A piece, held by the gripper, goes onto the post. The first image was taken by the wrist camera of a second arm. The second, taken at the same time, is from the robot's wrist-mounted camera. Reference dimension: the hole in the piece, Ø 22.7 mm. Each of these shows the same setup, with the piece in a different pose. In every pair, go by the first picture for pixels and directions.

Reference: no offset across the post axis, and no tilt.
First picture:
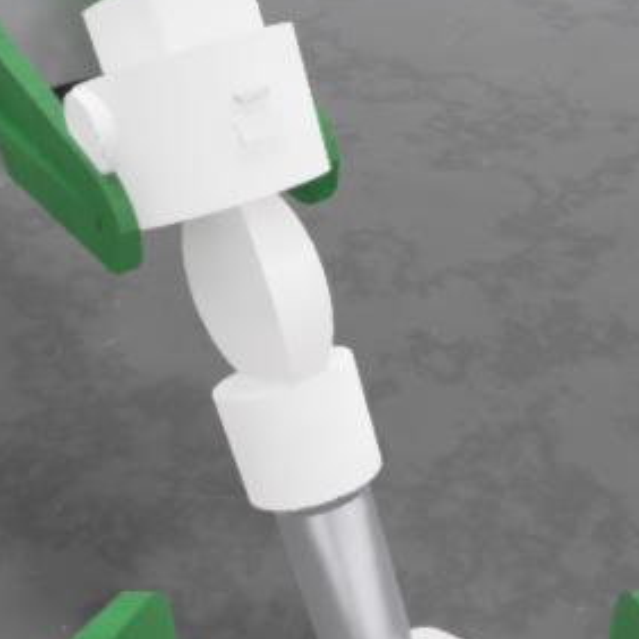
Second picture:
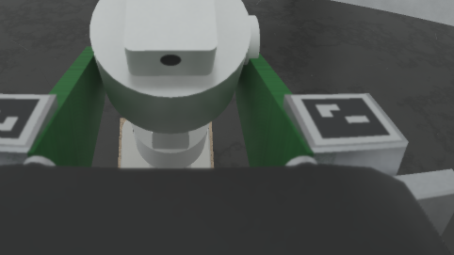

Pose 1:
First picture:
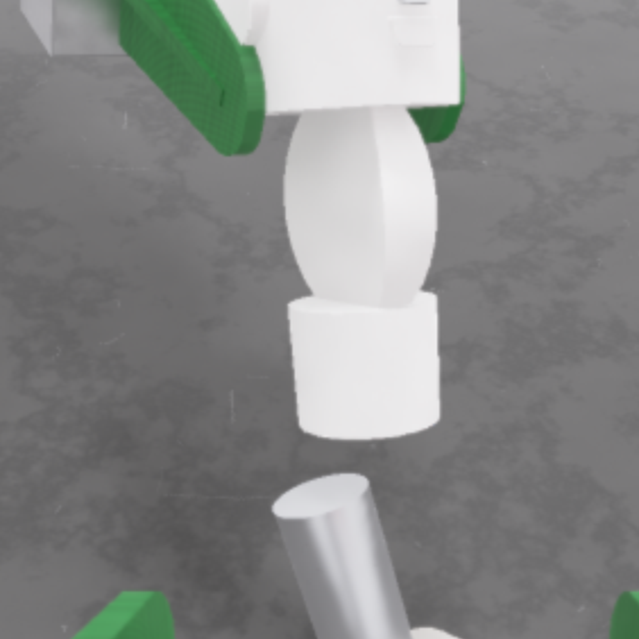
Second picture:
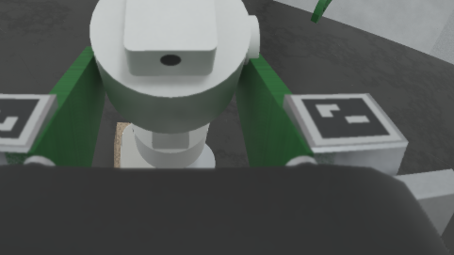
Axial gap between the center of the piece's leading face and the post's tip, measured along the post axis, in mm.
13 mm

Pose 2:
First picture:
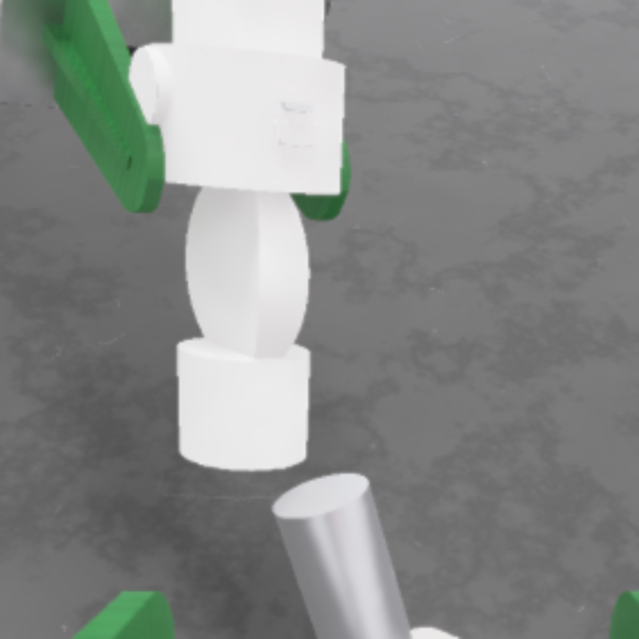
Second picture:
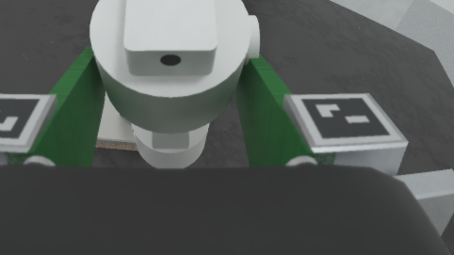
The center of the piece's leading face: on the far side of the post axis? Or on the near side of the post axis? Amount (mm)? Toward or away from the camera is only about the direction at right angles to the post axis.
26 mm to the far side
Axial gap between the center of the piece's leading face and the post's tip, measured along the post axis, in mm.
6 mm

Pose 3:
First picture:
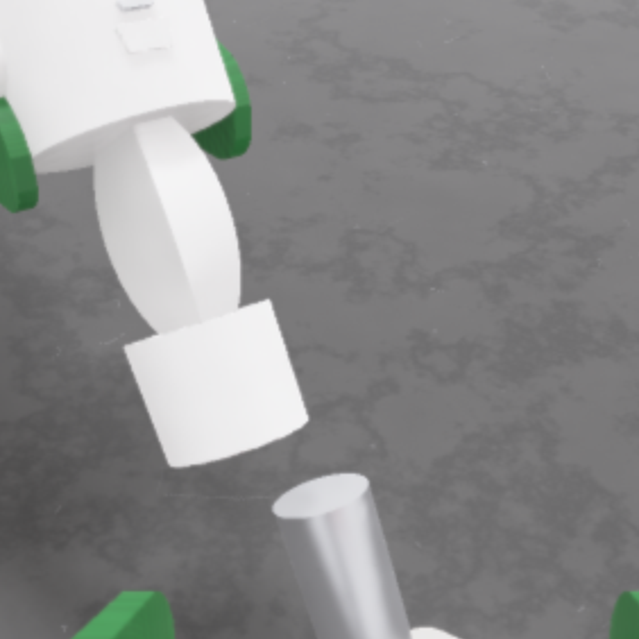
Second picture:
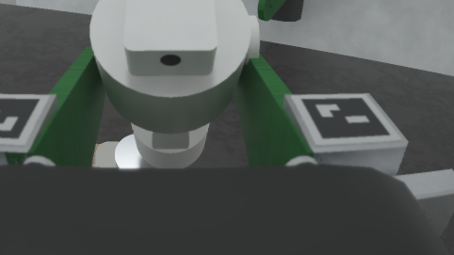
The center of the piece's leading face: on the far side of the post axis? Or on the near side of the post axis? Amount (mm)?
5 mm to the near side
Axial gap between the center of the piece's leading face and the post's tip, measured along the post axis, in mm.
18 mm

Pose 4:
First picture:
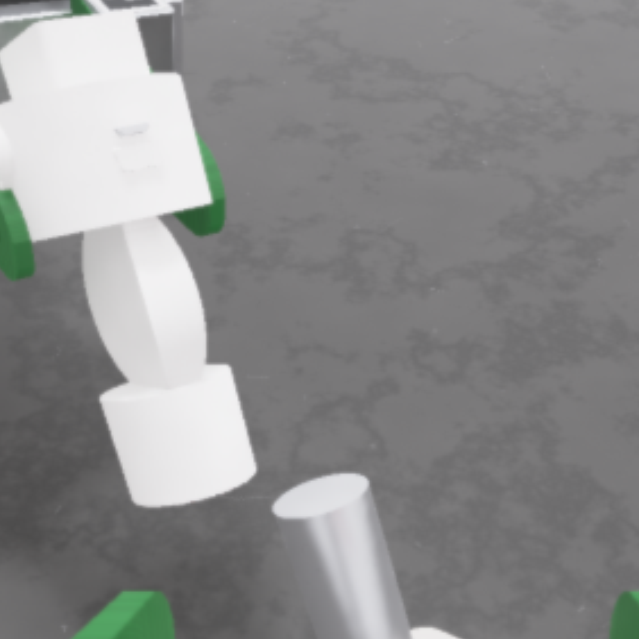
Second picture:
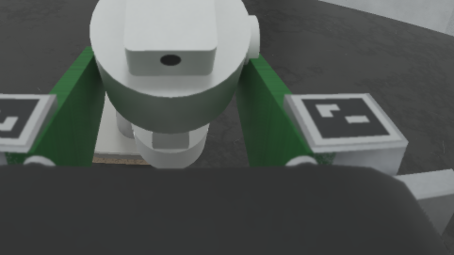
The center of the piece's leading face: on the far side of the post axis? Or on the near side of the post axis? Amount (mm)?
23 mm to the far side
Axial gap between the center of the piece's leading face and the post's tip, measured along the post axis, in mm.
4 mm

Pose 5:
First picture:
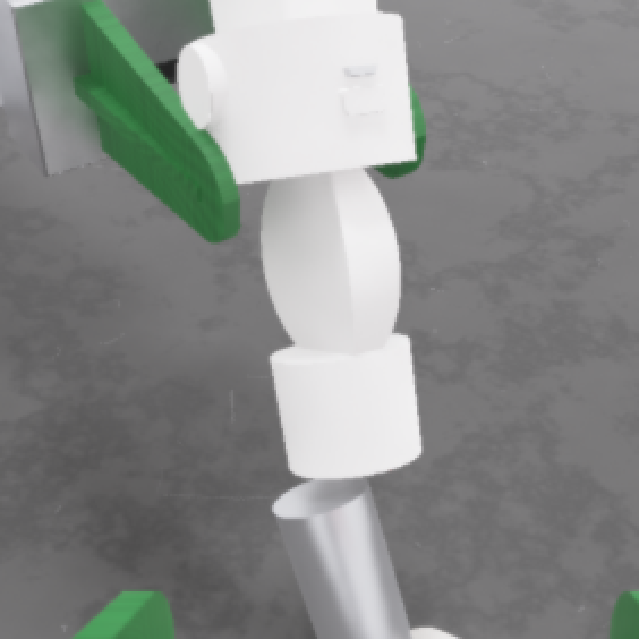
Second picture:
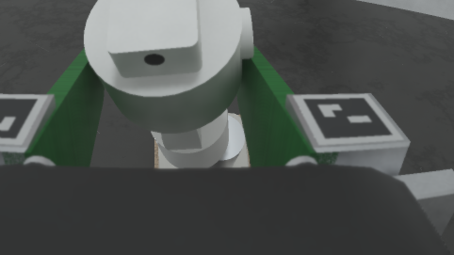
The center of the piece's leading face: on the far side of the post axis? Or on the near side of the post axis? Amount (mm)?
6 mm to the far side
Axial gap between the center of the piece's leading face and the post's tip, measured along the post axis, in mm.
3 mm
